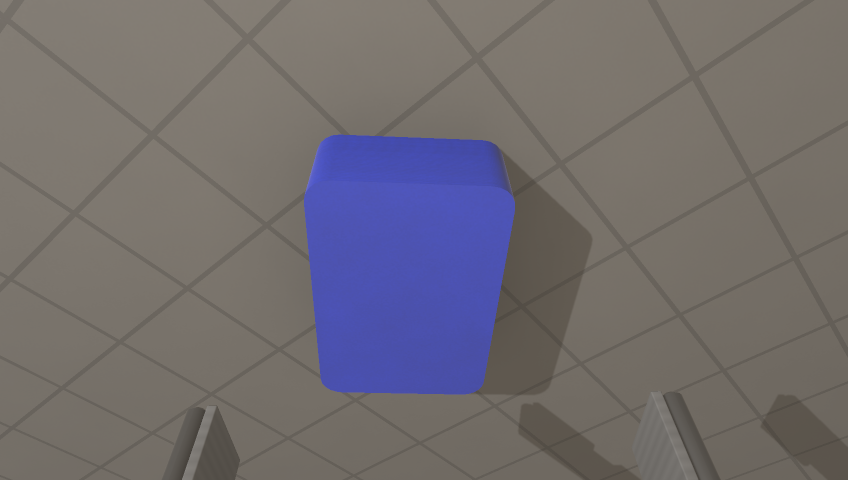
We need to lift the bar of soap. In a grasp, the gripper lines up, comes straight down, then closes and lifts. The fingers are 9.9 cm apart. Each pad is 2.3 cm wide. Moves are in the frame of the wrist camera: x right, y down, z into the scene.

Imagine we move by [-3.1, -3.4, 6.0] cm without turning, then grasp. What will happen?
A finger hits the bar of soap on the way in.

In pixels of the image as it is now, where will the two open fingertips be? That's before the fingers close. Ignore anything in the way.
[200, 276] and [483, 266]

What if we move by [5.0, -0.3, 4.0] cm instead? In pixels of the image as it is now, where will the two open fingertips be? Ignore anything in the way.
[433, 379] and [751, 368]

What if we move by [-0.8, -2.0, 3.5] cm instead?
[244, 326] and [569, 315]

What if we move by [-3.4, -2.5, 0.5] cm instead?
[101, 326] and [496, 313]

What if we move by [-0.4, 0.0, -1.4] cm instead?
[189, 455] and [647, 440]

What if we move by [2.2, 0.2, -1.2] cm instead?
[308, 459] and [760, 444]

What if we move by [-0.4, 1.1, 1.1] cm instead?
[227, 459] and [607, 447]

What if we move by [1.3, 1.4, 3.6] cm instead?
[314, 439] and [638, 428]
